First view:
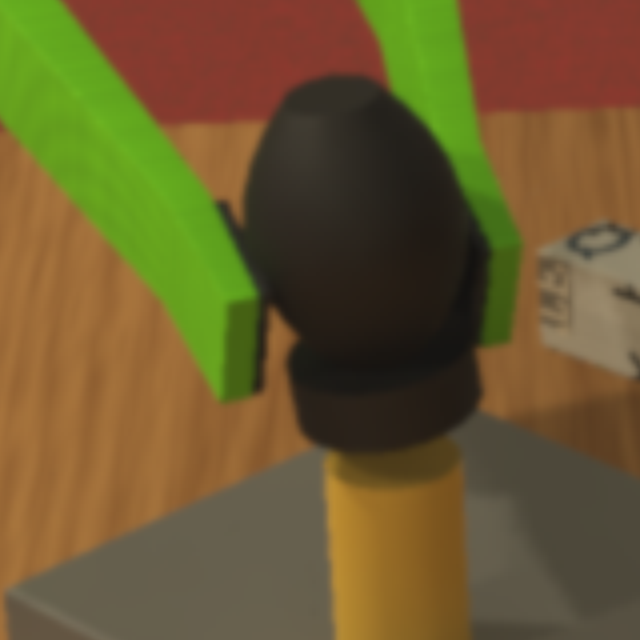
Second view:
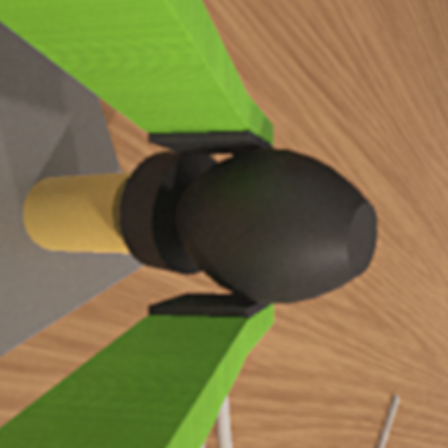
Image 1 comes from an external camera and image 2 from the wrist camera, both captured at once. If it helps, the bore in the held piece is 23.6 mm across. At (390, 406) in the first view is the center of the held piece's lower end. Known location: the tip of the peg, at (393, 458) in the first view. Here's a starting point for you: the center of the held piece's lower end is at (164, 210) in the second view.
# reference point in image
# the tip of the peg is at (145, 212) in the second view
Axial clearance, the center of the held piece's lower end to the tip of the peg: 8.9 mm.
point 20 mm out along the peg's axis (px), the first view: (387, 352)
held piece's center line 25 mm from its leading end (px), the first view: (365, 277)
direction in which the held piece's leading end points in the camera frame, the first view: [0.11, 0.90, 0.43]
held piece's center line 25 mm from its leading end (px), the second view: (239, 220)
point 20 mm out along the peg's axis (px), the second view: (200, 211)
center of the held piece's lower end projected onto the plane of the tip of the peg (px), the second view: (140, 210)
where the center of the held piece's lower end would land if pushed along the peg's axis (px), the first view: (393, 453)
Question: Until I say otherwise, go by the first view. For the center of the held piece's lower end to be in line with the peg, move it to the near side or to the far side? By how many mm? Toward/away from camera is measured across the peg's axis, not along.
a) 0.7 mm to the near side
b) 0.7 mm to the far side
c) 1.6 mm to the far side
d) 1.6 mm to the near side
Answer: d
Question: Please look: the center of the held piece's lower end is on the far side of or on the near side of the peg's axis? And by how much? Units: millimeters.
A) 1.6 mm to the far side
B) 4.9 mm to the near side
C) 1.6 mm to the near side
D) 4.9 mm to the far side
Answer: A
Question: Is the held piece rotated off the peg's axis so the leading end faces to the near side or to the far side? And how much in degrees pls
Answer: 2 degrees to the far side
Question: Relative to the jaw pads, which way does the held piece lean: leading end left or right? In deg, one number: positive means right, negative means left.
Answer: 7
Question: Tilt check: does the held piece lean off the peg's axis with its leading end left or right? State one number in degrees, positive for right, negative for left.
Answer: 7
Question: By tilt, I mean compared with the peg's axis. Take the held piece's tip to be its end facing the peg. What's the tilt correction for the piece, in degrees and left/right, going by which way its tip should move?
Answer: 7° left
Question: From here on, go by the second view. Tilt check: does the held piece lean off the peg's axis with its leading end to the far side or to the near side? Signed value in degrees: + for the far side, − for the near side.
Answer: 0
